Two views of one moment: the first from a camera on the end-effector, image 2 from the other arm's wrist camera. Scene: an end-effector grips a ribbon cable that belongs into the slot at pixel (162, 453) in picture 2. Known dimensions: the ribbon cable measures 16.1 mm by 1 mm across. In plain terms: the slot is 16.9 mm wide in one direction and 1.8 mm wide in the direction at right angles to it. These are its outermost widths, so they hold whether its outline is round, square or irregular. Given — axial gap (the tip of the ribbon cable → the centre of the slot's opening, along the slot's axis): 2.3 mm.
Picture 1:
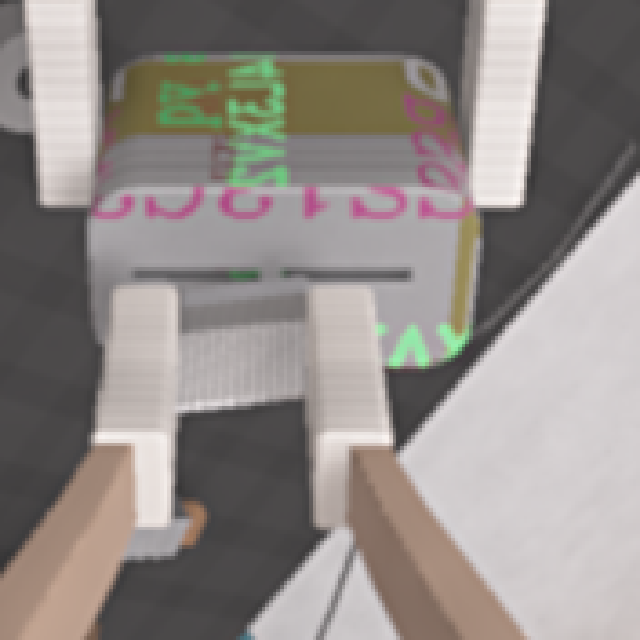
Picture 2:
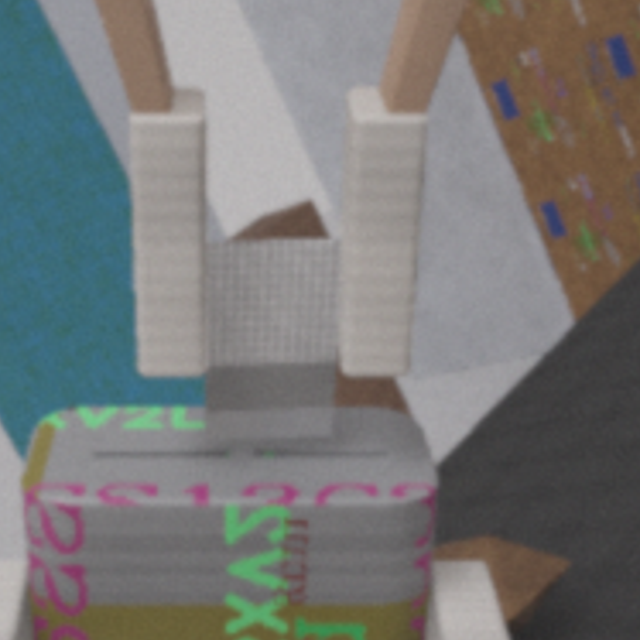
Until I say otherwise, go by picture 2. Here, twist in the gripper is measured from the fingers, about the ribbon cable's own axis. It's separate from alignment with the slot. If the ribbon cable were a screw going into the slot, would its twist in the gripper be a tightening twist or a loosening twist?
It would be a loosening twist of 9 degrees.
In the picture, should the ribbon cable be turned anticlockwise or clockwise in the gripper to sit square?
clockwise
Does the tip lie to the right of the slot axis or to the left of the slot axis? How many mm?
Right, 13.3 mm
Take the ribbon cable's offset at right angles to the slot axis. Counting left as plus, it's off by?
-13.3 mm
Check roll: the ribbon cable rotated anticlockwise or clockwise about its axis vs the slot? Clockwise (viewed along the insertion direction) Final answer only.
Anticlockwise
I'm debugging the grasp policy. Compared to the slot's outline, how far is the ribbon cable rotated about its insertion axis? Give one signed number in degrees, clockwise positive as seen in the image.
-9°
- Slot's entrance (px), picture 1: (346, 276)
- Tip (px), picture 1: (245, 286)
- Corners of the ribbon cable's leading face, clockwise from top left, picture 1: (184, 290), (305, 275), (306, 281), (186, 296)
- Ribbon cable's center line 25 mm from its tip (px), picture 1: (240, 401)
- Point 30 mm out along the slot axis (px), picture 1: (360, 422)
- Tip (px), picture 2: (268, 436)
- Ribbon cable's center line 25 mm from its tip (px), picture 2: (276, 241)
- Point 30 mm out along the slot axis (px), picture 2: (156, 216)
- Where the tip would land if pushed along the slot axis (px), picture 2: (267, 453)
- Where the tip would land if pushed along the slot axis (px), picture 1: (245, 276)
